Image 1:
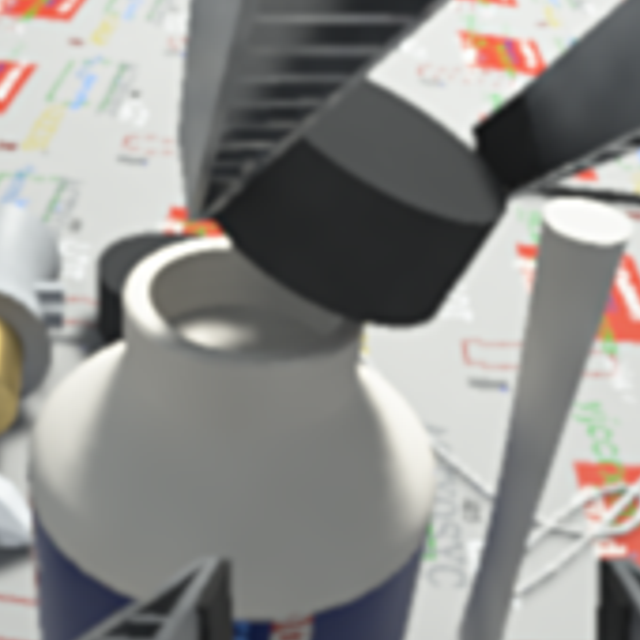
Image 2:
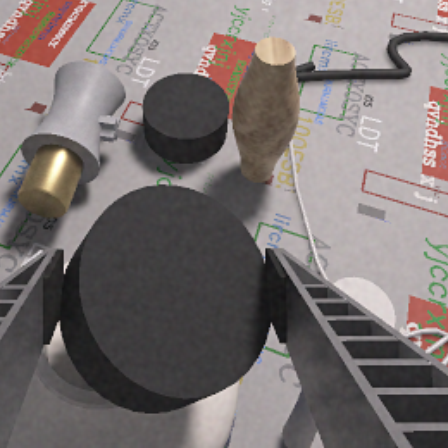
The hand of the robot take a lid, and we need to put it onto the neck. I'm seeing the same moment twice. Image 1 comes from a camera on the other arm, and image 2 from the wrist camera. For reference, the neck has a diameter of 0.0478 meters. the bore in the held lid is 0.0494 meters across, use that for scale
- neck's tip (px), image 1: x=246, y=295
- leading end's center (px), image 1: x=323, y=237
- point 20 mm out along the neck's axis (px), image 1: x=255, y=203
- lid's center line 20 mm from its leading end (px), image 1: x=373, y=154
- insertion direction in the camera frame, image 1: [-0.15, 0.89, 0.42]
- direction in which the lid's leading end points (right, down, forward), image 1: [-0.50, 0.79, 0.34]
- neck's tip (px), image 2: x=104, y=321
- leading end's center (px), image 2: x=149, y=306
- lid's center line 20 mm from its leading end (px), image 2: x=173, y=286
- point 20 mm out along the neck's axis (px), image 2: x=98, y=292
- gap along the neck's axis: 1.20 cm
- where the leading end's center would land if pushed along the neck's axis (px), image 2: x=150, y=323
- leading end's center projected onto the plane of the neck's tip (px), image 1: x=316, y=290
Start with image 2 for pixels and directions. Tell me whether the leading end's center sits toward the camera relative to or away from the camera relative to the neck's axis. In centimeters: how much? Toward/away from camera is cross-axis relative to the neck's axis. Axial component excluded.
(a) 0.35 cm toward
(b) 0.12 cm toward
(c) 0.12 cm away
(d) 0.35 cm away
a
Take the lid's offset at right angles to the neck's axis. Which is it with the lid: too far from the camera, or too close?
Too close to the camera, 3.5 mm.
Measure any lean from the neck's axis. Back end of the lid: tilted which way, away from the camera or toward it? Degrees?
Toward the camera, 11°
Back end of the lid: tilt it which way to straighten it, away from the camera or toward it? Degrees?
Away from the camera, 11°
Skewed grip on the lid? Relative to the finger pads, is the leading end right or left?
left
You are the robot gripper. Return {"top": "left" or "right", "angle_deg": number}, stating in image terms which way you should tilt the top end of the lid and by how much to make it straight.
{"top": "left", "angle_deg": 19}
